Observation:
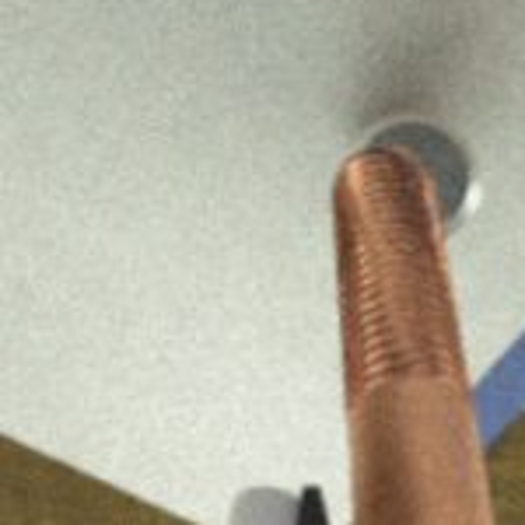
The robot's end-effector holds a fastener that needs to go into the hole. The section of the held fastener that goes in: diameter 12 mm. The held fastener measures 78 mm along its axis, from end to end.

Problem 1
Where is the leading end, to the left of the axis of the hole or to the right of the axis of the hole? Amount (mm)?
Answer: 3 mm left

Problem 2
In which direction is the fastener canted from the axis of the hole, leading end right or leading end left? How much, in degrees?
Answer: 9° left

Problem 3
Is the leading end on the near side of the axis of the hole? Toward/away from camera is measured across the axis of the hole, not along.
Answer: Yes

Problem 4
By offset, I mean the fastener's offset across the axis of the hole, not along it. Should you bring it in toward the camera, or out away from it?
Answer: Out away from it
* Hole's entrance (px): [414, 182]
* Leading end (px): [383, 193]
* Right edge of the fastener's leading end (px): [433, 201]
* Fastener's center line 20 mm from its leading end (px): [396, 298]
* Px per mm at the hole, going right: 8.6
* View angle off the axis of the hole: 28°
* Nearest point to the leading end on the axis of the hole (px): [409, 214]
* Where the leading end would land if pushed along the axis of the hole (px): [389, 161]
